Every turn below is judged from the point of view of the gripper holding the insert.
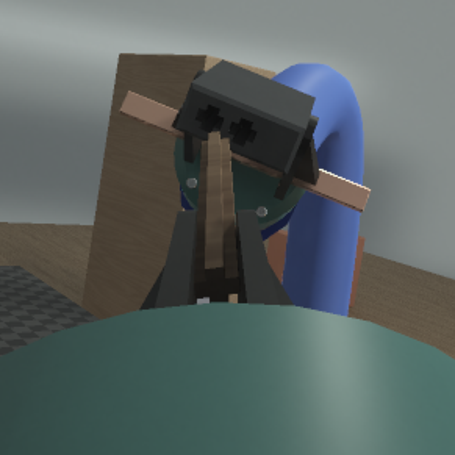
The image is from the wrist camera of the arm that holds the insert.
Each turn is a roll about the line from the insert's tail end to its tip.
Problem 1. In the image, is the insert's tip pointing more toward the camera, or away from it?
Away
